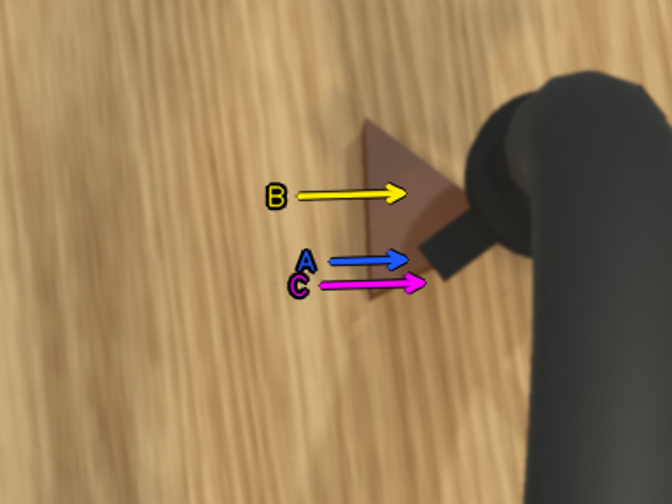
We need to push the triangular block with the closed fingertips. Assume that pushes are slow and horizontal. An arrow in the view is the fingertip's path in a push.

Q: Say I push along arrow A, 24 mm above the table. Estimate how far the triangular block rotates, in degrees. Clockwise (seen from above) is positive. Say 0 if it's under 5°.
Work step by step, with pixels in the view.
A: The push goes from (332, 261) to (404, 259).
In the view, it goes mostly right.
The center of mass is at (412, 216).
The push's line passes below the center of mass.
Pushing right, below the center of mass, turns it counterclockwise.
Answer: -27
